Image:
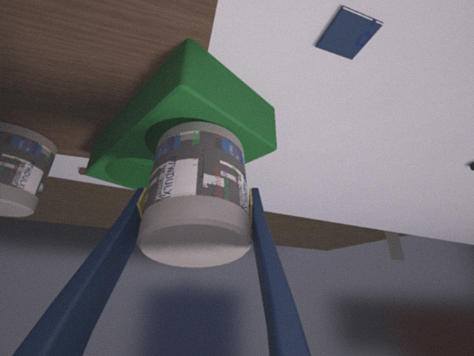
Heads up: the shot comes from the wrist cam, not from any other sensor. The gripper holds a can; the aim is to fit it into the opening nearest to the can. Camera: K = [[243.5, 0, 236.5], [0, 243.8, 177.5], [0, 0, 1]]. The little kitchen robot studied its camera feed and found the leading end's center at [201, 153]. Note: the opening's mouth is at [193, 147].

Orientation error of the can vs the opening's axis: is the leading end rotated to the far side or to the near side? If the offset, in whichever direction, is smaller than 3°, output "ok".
Far side

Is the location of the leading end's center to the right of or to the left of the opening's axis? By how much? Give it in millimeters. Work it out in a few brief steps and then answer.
Leading end at [201, 153], opening at [193, 147]
Gap along the axis ≈ 7.0 mm
Pushed straight in, it lands at [202, 145]
Its miss has a component of 8.2 px right
Scale that way ≈ 1.36 px/mm
Offset = 8.2 / 1.36 = 6.0 mm
Answer: Right, 6.0 mm
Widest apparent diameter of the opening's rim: 96 px
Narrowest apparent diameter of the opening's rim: 50 px
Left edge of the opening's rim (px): [145, 142]
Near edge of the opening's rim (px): [195, 118]
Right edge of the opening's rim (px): [239, 153]
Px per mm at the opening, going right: 1.4
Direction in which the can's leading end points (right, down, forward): [-0.05, -0.78, 0.62]
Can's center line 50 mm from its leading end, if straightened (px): [195, 221]
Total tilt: 14°
